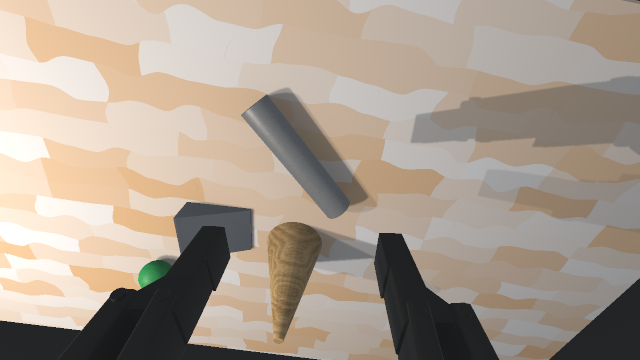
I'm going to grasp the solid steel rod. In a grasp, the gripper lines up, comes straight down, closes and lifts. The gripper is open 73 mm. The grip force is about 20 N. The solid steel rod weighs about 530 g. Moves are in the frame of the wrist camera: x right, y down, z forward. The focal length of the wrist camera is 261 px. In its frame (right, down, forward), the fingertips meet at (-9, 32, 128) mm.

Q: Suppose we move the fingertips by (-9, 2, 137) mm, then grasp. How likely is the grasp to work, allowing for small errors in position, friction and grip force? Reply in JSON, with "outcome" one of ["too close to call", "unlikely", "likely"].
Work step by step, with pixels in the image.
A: Open fingertips: (266, 212) and (338, 214)
Their height above the table: 8 mm
Way in: clear.
The fingers overlap it by 18 mm from their tips.
They meet a corner or a slope.
That's too steep for friction to hold.
Answer: {"outcome": "unlikely"}

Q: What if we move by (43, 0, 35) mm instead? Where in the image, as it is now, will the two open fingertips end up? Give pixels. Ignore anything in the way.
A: (316, 229) and (433, 233)

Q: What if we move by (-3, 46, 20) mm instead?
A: (234, 315) and (362, 320)

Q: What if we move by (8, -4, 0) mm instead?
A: (243, 234) and (392, 240)

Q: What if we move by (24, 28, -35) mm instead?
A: (261, 343) and (465, 352)
